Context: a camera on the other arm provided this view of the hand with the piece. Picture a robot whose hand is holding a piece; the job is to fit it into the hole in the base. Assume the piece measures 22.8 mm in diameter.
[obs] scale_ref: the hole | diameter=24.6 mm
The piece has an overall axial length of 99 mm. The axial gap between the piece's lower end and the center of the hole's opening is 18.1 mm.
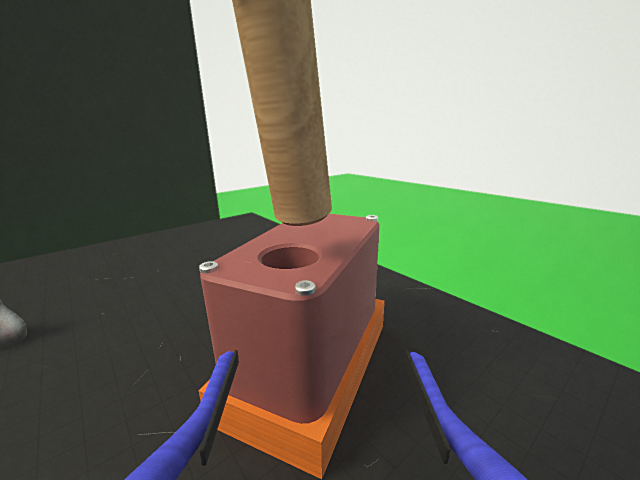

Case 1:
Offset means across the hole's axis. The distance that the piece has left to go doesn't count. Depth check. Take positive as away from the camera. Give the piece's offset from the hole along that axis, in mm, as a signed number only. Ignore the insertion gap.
-3.8
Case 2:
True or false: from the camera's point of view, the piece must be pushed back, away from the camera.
True
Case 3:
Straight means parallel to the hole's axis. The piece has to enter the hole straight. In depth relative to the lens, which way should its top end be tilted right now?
Away from the lens
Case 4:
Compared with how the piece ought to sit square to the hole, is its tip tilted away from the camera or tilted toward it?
Away from the camera
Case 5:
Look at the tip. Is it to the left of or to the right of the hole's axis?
Right
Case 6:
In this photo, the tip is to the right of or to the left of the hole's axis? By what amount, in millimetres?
6.5 mm right
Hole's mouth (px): (290, 254)
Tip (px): (304, 215)
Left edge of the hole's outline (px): (261, 256)
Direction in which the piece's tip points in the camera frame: [0.11, 0.88, 0.46]
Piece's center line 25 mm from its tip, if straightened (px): (301, 150)
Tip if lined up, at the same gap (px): (287, 213)
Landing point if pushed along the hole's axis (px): (305, 257)
